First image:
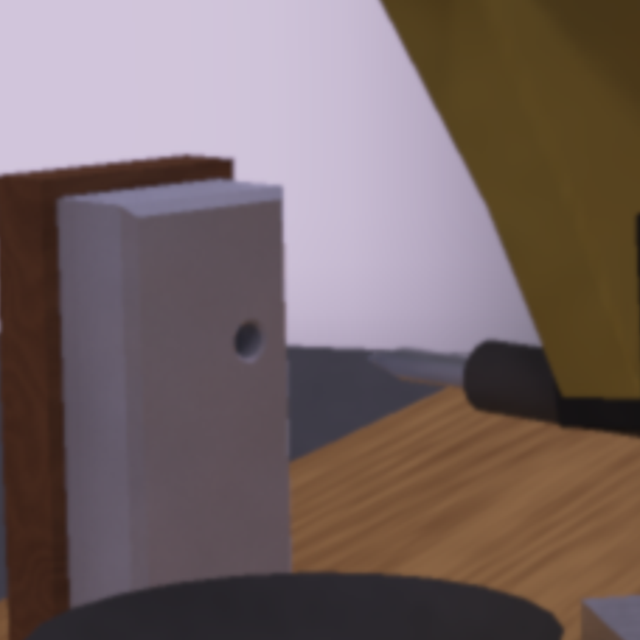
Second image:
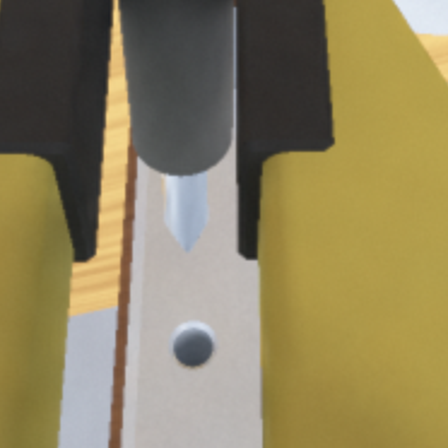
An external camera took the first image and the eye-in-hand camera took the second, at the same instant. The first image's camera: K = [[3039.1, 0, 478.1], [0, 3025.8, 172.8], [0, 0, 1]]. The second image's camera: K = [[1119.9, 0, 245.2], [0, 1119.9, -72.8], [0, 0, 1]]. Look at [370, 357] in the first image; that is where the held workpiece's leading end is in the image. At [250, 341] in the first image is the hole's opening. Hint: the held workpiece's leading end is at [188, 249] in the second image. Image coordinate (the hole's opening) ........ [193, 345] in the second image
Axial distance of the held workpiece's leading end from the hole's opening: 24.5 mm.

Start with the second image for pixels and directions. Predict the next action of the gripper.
It's lined up and straight, so guide it straight in.
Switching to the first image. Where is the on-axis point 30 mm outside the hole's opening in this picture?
[398, 363]
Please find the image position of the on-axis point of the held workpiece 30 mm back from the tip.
[530, 382]
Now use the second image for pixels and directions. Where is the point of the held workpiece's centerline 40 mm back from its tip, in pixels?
[176, 13]
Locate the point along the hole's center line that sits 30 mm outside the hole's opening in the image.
[187, 222]
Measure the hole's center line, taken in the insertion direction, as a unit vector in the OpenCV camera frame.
[-0.01, 0.70, 0.71]
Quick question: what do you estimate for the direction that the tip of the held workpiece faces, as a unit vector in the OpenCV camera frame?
[-0.01, 0.70, 0.71]
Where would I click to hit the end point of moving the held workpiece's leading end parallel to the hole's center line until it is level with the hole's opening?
[192, 346]
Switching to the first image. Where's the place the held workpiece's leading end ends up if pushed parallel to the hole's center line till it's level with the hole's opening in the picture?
[250, 339]
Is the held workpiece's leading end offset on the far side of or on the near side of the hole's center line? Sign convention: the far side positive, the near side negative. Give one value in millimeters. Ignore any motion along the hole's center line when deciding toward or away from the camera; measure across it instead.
0.0
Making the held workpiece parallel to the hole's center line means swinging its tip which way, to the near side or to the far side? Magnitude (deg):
0 degrees
